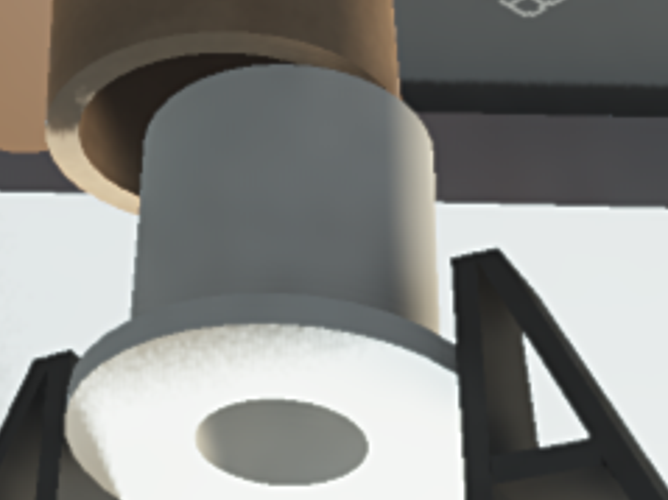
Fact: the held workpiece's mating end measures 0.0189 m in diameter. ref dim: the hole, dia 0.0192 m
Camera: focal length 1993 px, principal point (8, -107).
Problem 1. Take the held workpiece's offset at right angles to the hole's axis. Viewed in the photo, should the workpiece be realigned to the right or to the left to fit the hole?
Left
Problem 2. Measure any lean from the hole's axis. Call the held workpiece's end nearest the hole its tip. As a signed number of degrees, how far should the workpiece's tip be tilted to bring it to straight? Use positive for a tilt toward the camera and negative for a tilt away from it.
+4°
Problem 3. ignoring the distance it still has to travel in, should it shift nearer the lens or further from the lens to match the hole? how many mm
nearer the lens, 1 mm
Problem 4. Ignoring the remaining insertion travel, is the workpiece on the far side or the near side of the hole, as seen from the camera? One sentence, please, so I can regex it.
It is on the far side.
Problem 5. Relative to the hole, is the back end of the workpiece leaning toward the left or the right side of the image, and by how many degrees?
Toward the left side, 3 degrees
